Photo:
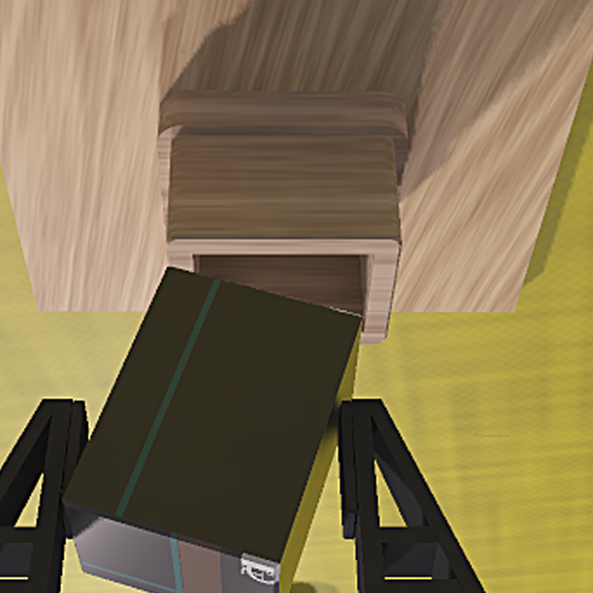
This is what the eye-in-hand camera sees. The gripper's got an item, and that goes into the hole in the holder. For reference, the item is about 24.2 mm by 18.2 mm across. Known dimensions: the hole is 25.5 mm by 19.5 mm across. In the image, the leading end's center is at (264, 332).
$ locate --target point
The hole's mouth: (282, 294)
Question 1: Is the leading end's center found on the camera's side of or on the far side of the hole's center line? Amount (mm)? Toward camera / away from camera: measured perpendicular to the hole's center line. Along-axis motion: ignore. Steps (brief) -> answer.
Leading end at (264, 332), hole at (282, 294)
Gap along the axis ≈ 20.1 mm
Pushed straight in, it lands at (263, 206)
Its miss has a component of 88.1 px towards the camera
Scale that way ≈ 4.41 px/mm
Offset = 88.1 / 4.41 = 20.0 mm
So: Camera's side, 20.0 mm
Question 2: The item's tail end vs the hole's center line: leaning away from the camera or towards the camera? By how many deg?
Towards, 1°
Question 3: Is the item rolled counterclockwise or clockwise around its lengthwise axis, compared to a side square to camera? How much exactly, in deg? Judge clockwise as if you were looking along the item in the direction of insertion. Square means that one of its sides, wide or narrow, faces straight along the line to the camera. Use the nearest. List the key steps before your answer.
Across its leading end, its midline runs from (176, 308) to (354, 355)
Square to the camera, that would run from (177, 298) to (351, 365)
So it's rolled about 11° counterclockwise
So: Counterclockwise, 11°
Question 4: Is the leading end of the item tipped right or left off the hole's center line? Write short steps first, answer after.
Leading end at (264, 332)
30 mm back along its center line: (183, 542)
If it were straight, that would be at (265, 555)
The difference has a component of 82.1 px left
At about 8.96 px/mm, that's 82.1 / 8.96 = 9.2 mm
Its tail end leans asin(9.2 / 30) = 18° that way, so its leading end points right
So: Right
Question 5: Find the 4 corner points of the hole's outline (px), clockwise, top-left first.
(192, 253), (375, 253), (364, 332), (197, 332)
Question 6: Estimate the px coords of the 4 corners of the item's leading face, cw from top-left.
(172, 266), (359, 315), (350, 393), (179, 346)
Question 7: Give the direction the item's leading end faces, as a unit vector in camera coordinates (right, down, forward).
[0.31, -0.80, 0.52]
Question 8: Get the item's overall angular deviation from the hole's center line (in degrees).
18°
